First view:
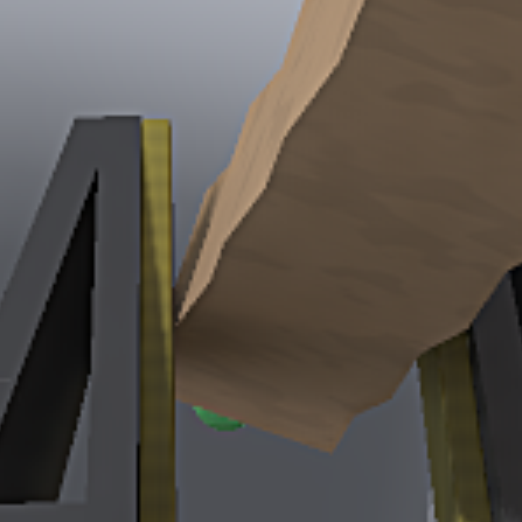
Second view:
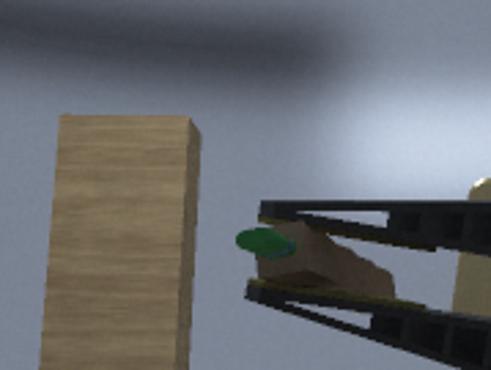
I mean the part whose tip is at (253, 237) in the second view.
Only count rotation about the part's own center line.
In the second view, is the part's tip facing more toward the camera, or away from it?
toward
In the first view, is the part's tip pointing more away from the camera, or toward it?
away
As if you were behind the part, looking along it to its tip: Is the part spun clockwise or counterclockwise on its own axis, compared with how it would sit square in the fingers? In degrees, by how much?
19.3 degrees clockwise
